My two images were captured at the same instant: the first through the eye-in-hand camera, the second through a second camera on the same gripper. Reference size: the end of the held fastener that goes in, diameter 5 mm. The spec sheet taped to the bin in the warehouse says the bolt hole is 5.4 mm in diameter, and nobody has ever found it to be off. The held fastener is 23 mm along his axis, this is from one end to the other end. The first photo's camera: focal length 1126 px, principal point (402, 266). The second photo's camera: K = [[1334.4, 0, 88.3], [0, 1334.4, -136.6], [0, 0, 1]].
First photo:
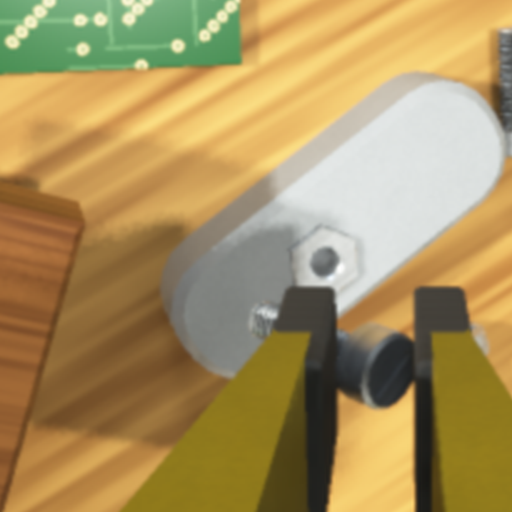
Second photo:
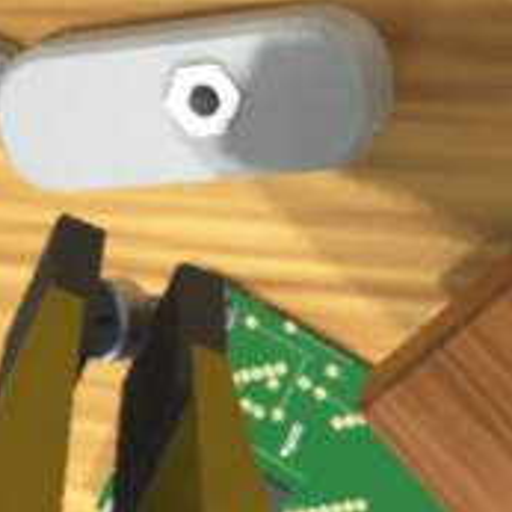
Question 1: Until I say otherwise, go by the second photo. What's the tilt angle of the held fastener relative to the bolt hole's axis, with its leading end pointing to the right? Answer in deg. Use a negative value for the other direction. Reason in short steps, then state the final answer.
Leading end at (222, 310)
20 mm back along its center line: (112, 318)
If it were straight, that would be at (172, 375)
The difference has a component of 67.9 px to the left
At about 8.23 px/mm, that's 67.9 / 8.23 = 8.3 mm
Its tail end leans asin(8.3 / 20) = 25° that way, so its leading end points to the right
Answer: 25
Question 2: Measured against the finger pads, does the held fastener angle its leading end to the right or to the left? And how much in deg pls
48° right
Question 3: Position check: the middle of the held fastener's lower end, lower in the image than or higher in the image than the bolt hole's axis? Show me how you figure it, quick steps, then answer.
Leading end at (222, 310), bolt hole at (203, 100)
Gap along the axis ≈ 43.7 mm
Pushed straight in, it lands at (299, 207)
Its miss has a component of 95.7 px toward the bottom of the picture
Scale that way ≈ 6.13 px/mm
Offset = 95.7 / 6.13 = 15.6 mm
Answer: Lower
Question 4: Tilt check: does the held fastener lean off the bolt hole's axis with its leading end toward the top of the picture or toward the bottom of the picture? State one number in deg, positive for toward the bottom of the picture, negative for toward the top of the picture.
13
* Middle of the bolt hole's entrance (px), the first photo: (325, 263)
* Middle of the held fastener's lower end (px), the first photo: (262, 318)
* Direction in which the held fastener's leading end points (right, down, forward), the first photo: [-0.74, -0.24, 0.63]
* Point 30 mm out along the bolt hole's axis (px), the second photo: (140, 149)
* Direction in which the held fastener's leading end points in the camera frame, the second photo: [0.71, 0.18, 0.68]
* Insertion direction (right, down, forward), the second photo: [0.37, -0.06, 0.93]
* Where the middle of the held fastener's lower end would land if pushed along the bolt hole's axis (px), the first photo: (202, 230)
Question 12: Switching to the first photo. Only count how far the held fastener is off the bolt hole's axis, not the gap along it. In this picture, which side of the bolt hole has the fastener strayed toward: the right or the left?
It has strayed toward the left.
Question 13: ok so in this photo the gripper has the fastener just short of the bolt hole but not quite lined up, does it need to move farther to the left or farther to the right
farther to the right
